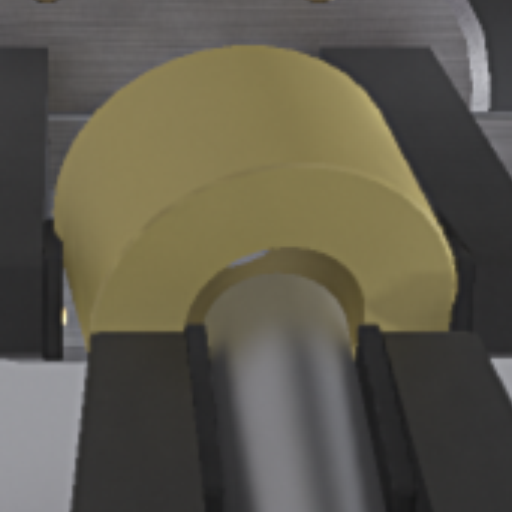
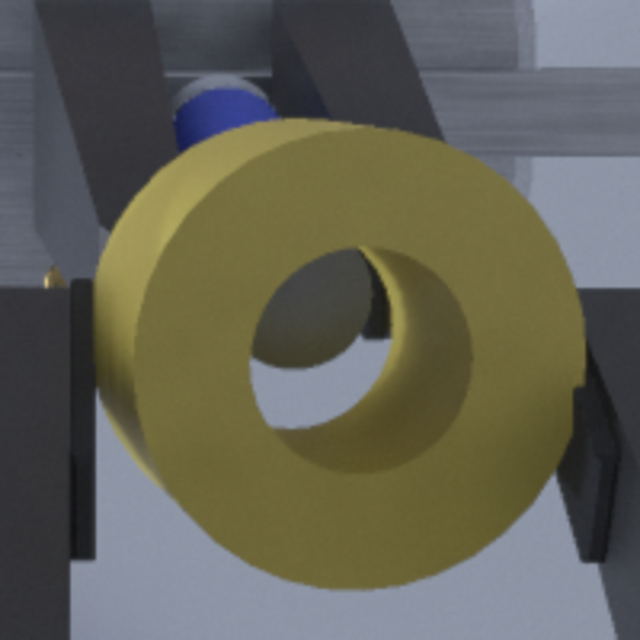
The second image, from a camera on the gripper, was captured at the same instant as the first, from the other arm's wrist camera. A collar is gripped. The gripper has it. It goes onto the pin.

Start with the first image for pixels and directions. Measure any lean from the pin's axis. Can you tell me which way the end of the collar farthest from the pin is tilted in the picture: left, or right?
Left
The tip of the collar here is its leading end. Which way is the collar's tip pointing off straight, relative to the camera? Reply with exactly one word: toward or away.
away
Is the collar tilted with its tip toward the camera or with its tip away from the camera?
It's tilted 6.3° with its tip away from the camera.
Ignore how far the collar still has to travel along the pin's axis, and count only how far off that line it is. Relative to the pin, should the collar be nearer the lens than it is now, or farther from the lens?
Nearer
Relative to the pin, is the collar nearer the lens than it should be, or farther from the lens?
Farther
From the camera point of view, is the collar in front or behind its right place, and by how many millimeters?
Behind, 1.5 mm
